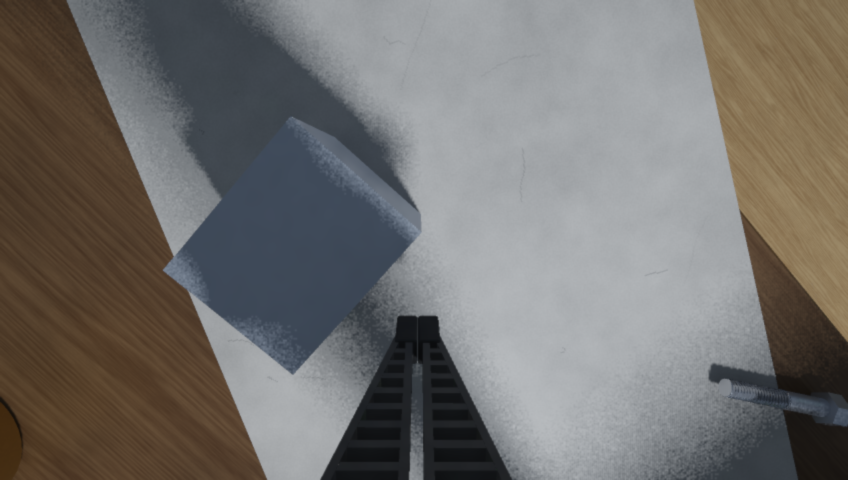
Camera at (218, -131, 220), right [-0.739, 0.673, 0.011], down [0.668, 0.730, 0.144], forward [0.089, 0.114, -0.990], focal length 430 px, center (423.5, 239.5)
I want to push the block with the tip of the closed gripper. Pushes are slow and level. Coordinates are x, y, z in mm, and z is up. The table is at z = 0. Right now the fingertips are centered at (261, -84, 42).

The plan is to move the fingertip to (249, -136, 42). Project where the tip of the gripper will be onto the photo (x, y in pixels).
(356, 219)

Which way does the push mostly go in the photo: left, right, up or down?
up

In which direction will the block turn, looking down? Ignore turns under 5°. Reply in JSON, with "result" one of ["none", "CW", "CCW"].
{"result": "CCW"}
